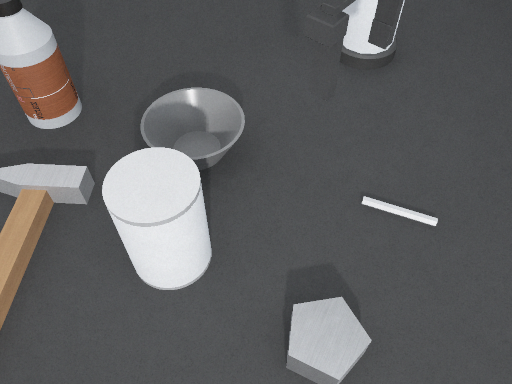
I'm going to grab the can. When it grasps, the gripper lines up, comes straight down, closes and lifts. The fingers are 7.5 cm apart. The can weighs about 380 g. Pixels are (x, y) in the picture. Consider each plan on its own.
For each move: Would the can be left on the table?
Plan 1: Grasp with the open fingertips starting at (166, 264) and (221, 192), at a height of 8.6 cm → Yes
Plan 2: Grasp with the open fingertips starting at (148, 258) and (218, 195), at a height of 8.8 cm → Yes
